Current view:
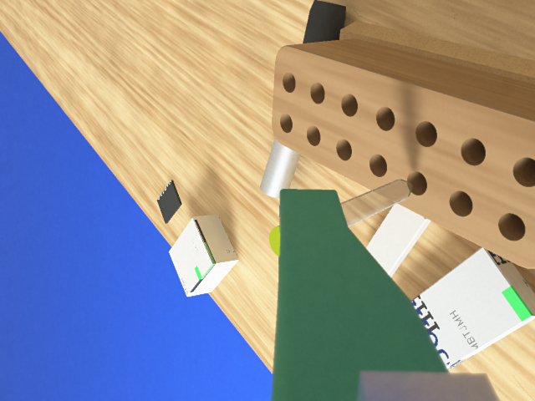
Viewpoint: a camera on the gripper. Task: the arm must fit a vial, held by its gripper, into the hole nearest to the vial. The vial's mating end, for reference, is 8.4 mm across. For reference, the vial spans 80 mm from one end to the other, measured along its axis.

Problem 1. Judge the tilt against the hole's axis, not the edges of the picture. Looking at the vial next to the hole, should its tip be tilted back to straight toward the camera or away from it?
Its tip should be tilted back toward the camera.

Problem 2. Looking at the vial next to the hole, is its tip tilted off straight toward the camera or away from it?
Its tip is tilted off away from the camera.
